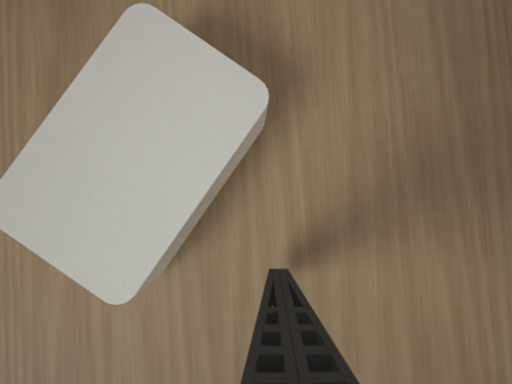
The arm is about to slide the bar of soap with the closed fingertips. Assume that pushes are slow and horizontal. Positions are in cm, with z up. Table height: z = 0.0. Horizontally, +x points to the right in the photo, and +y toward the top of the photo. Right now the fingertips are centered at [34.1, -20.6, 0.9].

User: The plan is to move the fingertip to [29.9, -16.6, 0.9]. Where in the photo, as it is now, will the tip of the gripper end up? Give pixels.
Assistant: [166, 174]

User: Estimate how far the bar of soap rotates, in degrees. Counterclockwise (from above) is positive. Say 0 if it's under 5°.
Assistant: 0
